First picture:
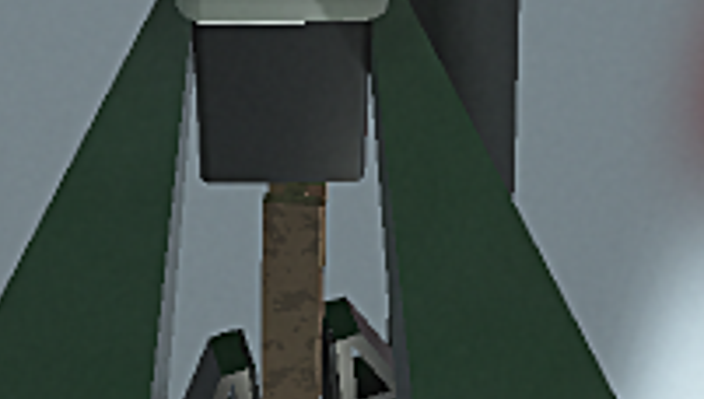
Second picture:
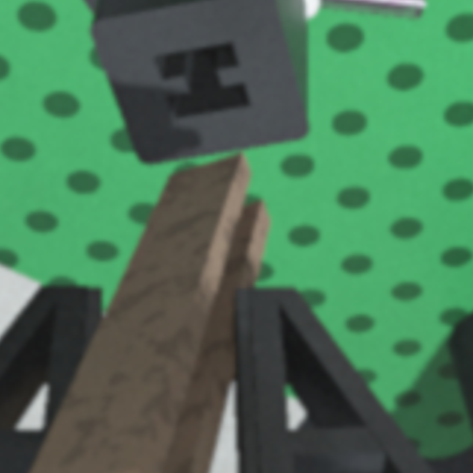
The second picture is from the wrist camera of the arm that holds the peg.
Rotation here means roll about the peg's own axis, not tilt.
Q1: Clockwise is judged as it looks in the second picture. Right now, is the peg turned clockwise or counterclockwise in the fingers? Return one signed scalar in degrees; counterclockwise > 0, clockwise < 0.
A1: 23
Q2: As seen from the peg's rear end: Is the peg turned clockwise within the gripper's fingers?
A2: no
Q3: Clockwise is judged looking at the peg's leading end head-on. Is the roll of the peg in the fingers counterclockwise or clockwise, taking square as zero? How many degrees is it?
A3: clockwise, 23°
